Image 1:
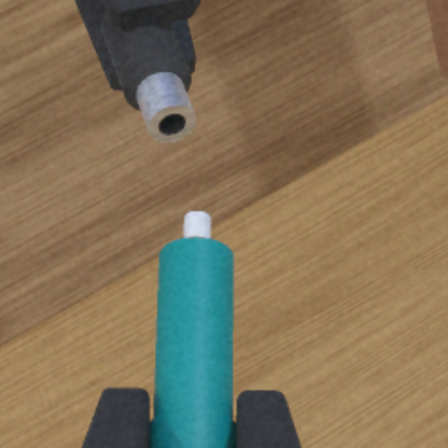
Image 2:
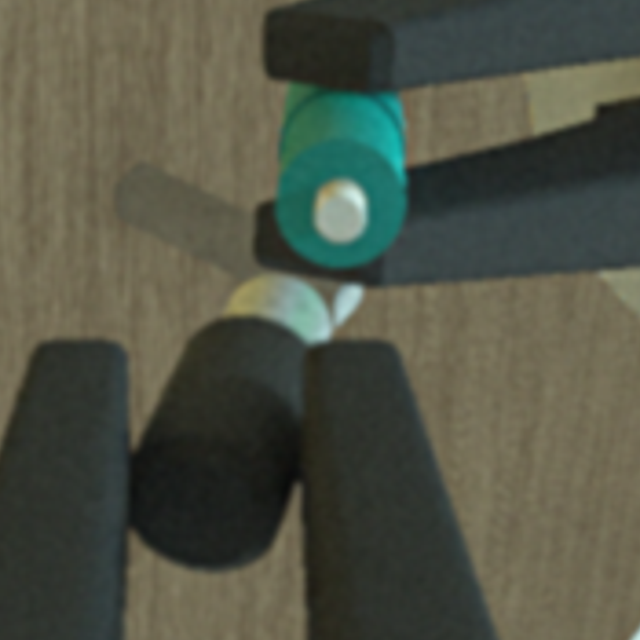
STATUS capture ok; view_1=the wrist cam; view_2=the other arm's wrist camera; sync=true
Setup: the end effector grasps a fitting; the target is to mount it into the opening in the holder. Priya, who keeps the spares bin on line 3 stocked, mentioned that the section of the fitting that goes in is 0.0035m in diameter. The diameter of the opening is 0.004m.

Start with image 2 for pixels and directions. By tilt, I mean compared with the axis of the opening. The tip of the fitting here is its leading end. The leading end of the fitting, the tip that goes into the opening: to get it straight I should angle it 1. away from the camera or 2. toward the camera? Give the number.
1
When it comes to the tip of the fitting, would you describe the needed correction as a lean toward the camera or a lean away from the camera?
Away
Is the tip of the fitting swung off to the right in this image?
Yes.
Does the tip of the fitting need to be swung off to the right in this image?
No.
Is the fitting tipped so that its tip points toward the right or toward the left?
Its tip points toward the right.
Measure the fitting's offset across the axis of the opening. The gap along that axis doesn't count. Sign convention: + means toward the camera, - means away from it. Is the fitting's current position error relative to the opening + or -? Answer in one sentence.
The error is -.
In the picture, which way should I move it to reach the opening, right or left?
left
